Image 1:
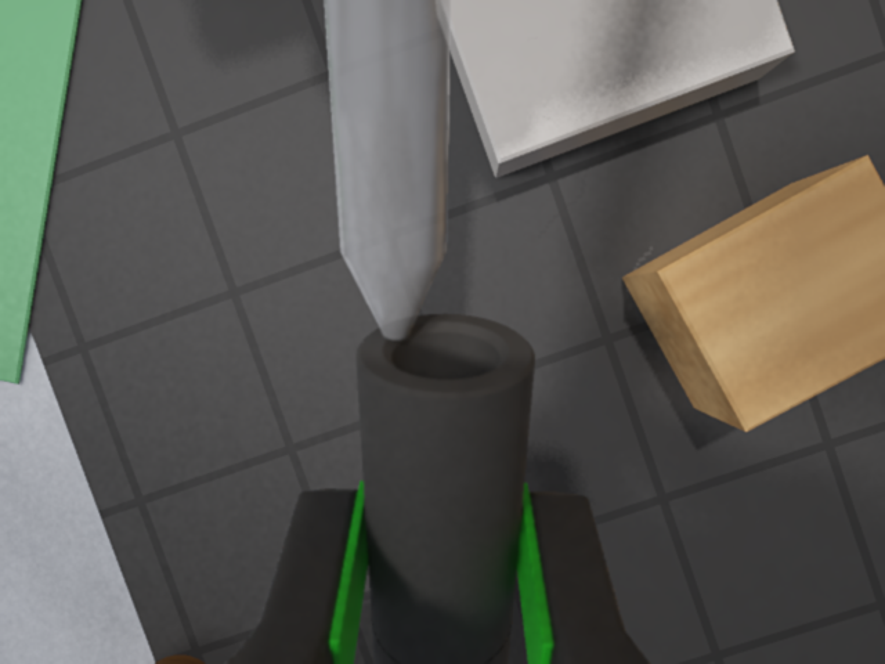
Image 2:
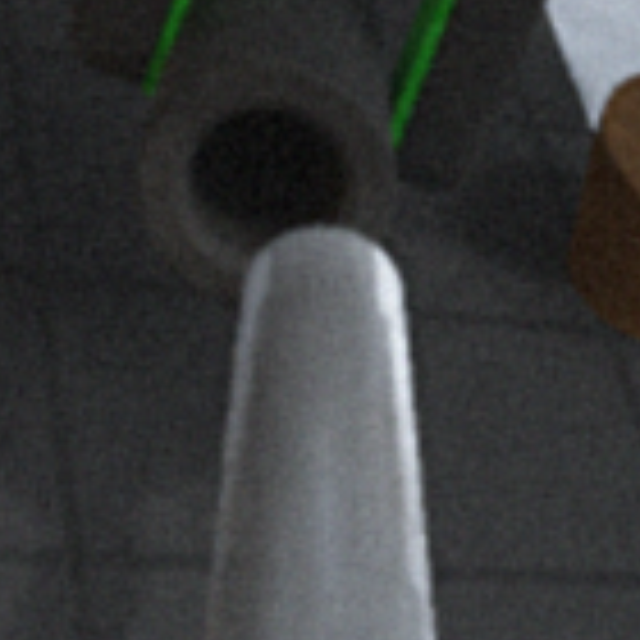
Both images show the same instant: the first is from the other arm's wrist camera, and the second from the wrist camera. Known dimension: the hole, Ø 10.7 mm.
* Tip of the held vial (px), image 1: (396, 334)
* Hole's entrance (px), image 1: (445, 348)
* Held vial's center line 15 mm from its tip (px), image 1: (392, 185)
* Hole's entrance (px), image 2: (265, 189)
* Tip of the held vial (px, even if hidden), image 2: (322, 250)
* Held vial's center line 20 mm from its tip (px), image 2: (321, 375)
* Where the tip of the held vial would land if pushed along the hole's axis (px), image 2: (322, 249)
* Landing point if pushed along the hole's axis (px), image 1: (396, 335)

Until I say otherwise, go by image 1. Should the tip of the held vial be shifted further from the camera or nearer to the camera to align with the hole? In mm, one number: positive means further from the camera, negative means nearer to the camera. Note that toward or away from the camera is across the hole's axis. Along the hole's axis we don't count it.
-2.9
